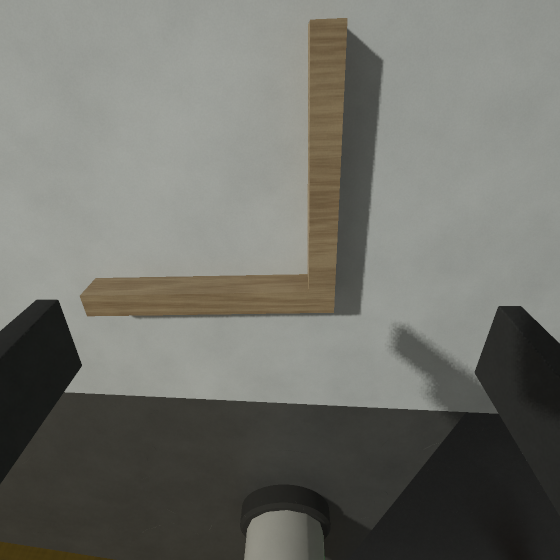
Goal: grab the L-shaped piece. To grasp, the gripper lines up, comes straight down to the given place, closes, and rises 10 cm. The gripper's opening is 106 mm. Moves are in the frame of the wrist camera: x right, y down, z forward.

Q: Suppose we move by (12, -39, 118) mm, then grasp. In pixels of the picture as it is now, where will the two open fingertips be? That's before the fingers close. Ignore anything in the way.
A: (207, 236) and (392, 238)

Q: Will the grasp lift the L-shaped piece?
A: Yes
